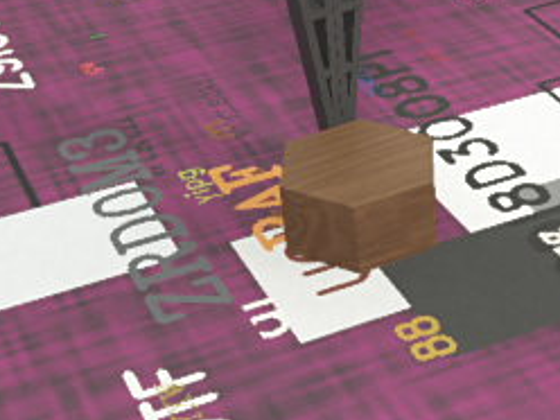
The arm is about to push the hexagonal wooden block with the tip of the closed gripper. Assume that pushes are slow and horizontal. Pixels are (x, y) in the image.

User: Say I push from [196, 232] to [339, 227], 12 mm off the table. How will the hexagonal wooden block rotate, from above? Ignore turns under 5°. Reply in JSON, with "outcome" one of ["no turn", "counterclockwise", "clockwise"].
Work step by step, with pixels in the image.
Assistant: In the image, it goes mostly right.
The center of mass is at [360, 193].
The push's line passes below the center of mass.
Pushing right, below the center of mass, turns it counterclockwise.
Answer: {"outcome": "counterclockwise"}
